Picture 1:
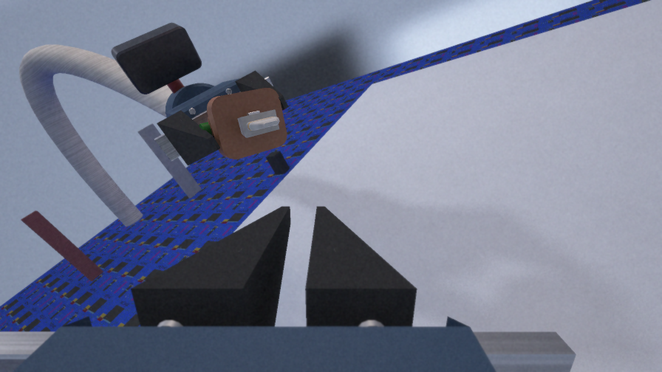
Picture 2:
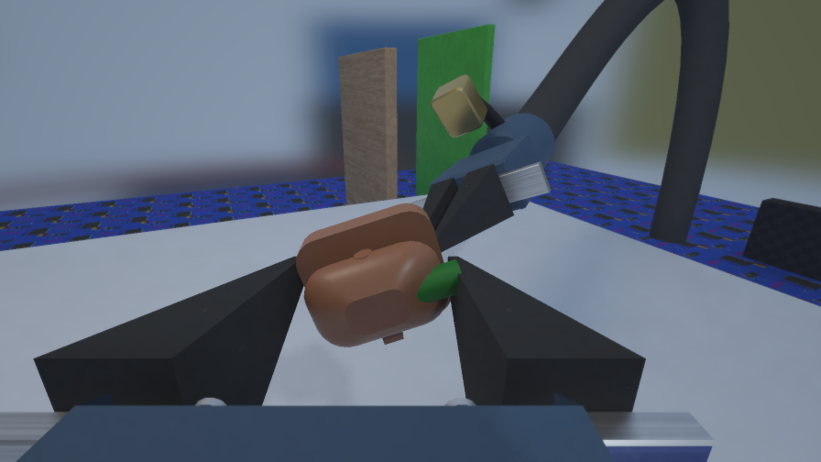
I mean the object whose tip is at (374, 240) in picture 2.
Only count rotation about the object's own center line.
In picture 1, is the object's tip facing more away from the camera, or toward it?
Toward
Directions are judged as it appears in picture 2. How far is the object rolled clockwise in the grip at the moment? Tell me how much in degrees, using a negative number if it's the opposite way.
-17
